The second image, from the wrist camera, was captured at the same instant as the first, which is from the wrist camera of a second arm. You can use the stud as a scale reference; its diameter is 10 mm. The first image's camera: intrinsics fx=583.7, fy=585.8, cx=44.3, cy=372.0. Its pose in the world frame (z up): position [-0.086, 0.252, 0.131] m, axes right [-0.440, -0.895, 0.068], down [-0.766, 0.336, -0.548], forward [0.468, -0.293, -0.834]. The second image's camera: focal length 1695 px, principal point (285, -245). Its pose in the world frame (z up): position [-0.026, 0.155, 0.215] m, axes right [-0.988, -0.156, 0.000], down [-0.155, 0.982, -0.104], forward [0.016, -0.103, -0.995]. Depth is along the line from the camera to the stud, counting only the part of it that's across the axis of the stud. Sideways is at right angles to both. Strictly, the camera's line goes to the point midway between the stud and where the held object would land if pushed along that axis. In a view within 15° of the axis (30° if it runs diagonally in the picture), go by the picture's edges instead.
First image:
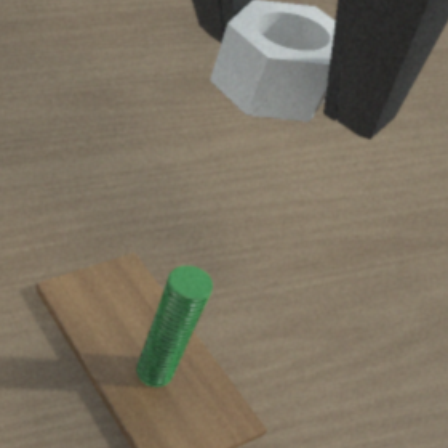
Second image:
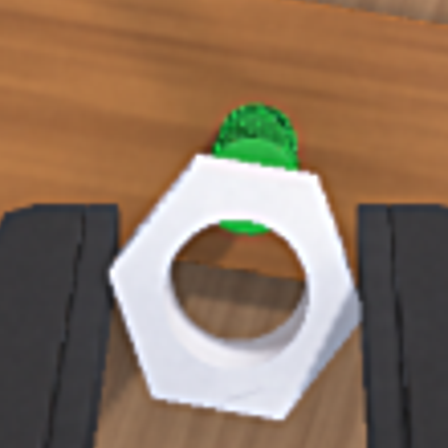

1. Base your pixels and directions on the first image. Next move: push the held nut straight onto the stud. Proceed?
Yes. It's lined up and straight, so guide it straight on.

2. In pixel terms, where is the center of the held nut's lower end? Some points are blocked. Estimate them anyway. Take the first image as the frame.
(269, 88)

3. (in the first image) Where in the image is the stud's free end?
(191, 281)

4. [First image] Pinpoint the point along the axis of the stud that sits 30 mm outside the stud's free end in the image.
(239, 161)

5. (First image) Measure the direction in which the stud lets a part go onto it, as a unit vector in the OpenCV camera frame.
[-0.07, 0.55, 0.83]

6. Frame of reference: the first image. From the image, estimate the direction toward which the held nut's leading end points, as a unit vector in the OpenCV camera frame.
[-0.07, 0.55, 0.83]

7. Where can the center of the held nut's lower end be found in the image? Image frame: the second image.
(239, 270)

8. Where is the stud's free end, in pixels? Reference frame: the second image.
(250, 187)

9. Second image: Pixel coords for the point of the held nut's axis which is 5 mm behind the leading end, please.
(237, 283)

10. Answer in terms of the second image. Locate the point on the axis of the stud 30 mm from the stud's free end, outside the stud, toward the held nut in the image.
(243, 240)

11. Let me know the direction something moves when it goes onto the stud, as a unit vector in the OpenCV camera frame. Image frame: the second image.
[0.00, 0.10, 0.99]

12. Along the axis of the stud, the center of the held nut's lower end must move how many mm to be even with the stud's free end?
43 mm

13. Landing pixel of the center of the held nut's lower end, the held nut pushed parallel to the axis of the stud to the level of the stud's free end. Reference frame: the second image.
(250, 186)

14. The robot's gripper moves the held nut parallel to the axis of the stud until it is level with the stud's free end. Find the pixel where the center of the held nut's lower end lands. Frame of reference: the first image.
(191, 280)

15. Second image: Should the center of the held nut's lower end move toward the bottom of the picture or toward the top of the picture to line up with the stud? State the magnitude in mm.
0 mm
